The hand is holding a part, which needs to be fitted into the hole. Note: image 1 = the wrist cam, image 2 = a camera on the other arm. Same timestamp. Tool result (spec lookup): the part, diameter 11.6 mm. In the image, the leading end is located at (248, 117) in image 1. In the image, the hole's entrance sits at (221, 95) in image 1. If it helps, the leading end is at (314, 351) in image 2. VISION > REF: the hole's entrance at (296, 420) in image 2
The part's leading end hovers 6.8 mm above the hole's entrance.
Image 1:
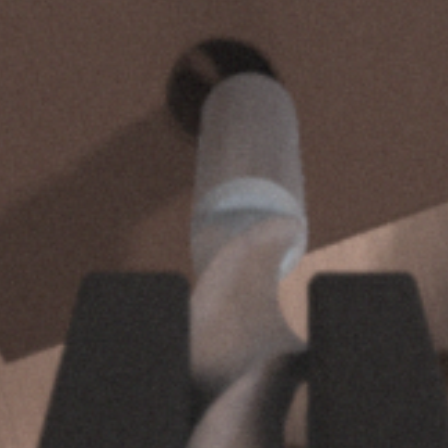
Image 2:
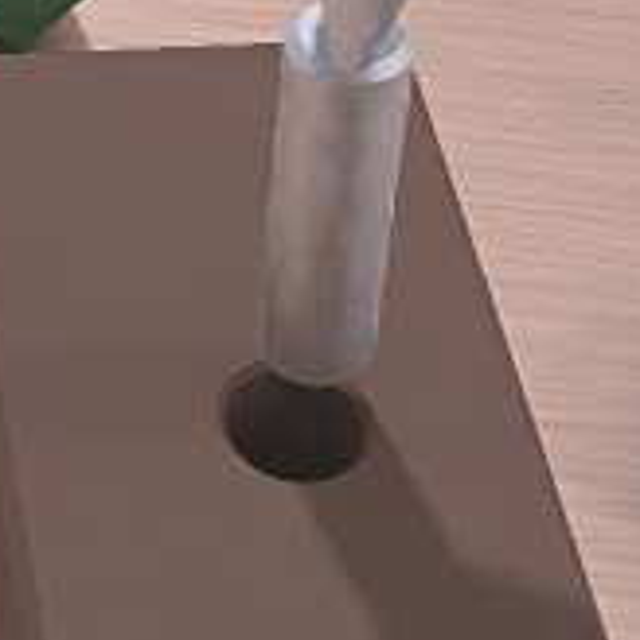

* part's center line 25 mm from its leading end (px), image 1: (248, 183)
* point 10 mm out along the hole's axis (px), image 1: (216, 126)
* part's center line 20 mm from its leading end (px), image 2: (331, 207)
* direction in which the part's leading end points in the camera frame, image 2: [0.03, 0.68, 0.73]
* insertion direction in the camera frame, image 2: [-0.06, 0.63, 0.78]
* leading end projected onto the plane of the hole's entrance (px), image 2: (302, 392)
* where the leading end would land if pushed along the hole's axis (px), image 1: (251, 96)
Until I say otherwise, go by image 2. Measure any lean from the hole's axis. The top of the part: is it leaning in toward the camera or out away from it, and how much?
Out away from the camera, 2.5 degrees
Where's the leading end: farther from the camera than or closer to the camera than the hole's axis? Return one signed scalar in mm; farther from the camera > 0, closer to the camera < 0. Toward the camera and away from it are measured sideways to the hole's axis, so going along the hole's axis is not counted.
3.8
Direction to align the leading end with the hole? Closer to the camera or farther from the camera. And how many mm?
3.8 mm closer
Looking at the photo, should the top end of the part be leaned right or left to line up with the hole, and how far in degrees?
Right, 6.3°
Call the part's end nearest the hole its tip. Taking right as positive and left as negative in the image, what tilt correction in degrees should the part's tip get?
-6.3°
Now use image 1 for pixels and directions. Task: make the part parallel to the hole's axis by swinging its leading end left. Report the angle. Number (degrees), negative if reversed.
-1.8
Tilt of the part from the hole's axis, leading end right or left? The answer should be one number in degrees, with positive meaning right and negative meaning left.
-1.8
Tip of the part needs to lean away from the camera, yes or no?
No
